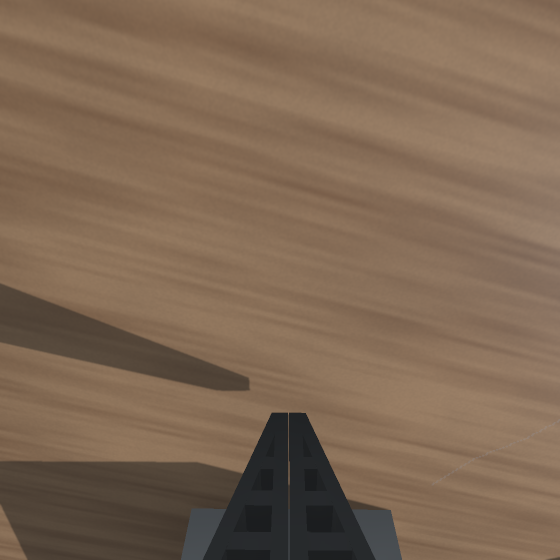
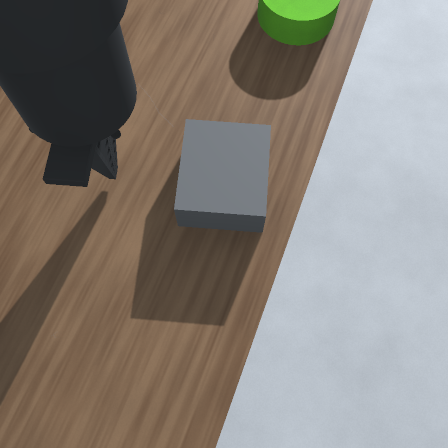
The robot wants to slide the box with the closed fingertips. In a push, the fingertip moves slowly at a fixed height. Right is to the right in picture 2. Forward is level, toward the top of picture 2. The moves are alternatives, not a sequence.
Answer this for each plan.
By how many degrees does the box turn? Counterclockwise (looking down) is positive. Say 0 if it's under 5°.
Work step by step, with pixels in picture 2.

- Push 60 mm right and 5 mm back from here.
Center of mass: [224, 175]
Path: [113, 173] to [205, 180]
Looking along the push, its line passes 1 mm right of the center of mass.
That leaves almost no lever to turn it.
Answer: 0

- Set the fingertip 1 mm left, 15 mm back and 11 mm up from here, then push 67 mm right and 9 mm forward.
Center of mass: [224, 175]
Path: [106, 187] to [215, 174]
The line of the push goes through the center of mass.
That leaves almost no lever to turn it.
Answer: 0

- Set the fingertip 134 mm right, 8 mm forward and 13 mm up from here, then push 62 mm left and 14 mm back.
Center of mass: [224, 175]
Path: [323, 152] to [224, 171]
Looking along the push, its line passes 1 mm left of the center of mass.
That leaves almost no lever to turn it.
Answer: 0

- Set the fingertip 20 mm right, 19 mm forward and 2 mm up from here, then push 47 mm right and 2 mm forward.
Center of mass: [224, 175]
Path: [145, 146] to [216, 144]
Looking along the push, its line passes 26 mm left of the center of mass.
Pushing on the left turns it clockwise.
Answer: -23

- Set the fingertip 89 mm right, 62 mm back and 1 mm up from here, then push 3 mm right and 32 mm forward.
Center of mass: [224, 175]
Path: [252, 264] to [255, 214]
Looking along the push, its line passes 22 mm right of the center of mass.
Pushing on the right turns it counterclockwise.
Answer: 13

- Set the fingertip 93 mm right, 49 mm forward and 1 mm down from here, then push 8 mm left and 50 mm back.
Center of mass: [224, 175]
Path: [254, 111] to [243, 176]
Looking along the push, its line passes 12 mm left of the center of mass.
Pushing on the left turns it clockwise.
Answer: -18

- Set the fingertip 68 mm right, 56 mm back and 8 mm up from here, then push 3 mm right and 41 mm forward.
Center of mass: [224, 175]
Path: [217, 250] to [223, 189]
The line of the push goes through the center of mass.
That leaves almost no lever to turn it.
Answer: 0

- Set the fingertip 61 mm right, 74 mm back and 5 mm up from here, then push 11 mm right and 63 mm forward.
Center of mass: [224, 175]
Path: [204, 282] to [223, 185]
Looking along the push, its line passes 1 mm right of the center of mass.
That leaves almost no lever to turn it.
Answer: 0
